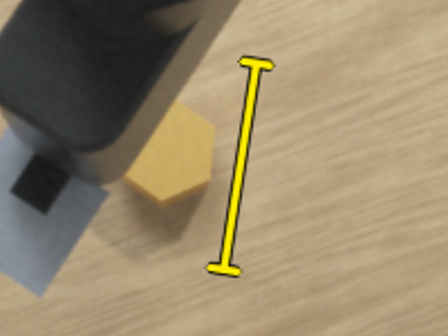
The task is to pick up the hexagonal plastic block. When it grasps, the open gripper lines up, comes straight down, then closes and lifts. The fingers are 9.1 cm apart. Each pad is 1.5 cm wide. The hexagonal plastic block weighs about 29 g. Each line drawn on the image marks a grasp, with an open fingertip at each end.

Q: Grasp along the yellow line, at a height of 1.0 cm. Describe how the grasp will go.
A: The fingers miss it, and close on air.
